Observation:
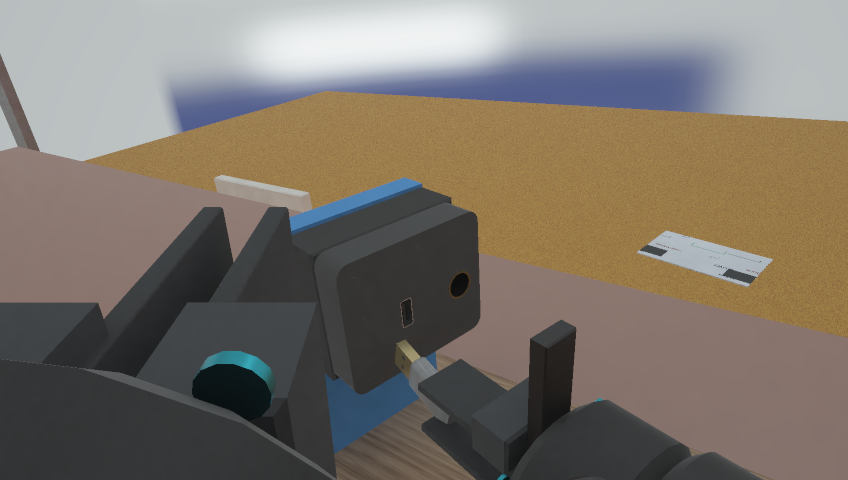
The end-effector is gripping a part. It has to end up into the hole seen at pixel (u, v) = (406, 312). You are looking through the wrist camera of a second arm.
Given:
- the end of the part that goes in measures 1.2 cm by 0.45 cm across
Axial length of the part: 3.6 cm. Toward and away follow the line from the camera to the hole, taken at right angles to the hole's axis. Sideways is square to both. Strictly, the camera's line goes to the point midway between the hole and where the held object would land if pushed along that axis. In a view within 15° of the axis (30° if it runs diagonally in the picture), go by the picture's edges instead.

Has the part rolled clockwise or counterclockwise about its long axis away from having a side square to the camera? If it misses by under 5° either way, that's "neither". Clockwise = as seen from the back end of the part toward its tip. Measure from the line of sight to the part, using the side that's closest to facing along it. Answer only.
Clockwise
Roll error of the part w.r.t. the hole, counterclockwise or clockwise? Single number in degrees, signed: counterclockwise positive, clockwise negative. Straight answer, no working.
-1.0
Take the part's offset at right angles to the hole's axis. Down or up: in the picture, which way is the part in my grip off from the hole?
down
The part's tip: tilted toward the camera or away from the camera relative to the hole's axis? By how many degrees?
Toward, 8.6°
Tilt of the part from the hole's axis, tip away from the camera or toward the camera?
Toward
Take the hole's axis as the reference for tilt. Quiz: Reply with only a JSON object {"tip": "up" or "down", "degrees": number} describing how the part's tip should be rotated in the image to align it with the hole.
{"tip": "down", "degrees": 12.2}
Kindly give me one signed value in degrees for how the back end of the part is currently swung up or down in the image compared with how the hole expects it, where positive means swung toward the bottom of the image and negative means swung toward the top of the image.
+12.2°
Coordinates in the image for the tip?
(399, 351)
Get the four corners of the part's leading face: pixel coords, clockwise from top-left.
(396, 343), (405, 338), (403, 358), (394, 362)
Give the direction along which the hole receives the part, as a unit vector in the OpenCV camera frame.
[-0.65, -0.29, 0.70]
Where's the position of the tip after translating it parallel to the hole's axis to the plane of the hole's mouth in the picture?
(388, 342)
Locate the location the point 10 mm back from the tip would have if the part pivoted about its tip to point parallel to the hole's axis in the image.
(415, 362)
